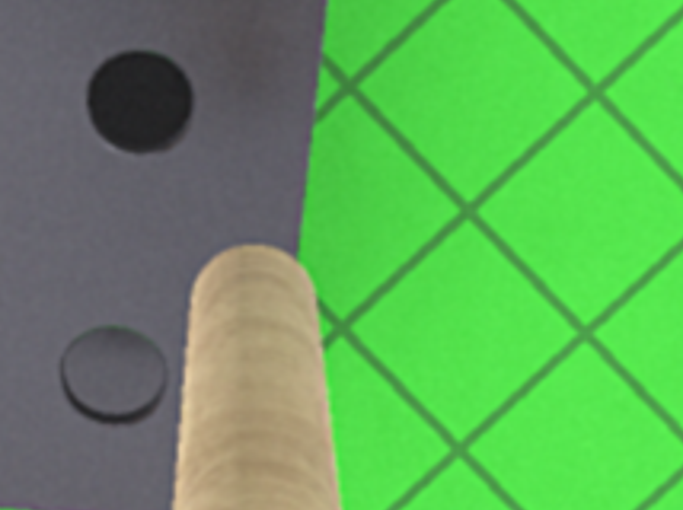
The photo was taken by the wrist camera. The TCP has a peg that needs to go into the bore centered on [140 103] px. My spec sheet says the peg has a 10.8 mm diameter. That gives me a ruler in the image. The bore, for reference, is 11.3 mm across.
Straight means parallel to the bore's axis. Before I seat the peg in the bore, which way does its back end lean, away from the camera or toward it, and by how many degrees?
Toward the camera, by 3 degrees.

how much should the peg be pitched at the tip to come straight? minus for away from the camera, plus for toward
+3°

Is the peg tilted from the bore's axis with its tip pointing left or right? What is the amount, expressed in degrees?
0°

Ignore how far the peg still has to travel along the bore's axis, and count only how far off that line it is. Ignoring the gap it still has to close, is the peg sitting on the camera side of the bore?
No
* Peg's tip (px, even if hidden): (253, 299)
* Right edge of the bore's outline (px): (193, 107)
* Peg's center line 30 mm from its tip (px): (256, 435)
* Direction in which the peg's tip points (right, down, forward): [0.01, -0.14, 0.99]
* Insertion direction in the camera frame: [0.00, -0.19, 0.98]
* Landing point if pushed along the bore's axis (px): (249, 170)
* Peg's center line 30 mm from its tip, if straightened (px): (258, 454)
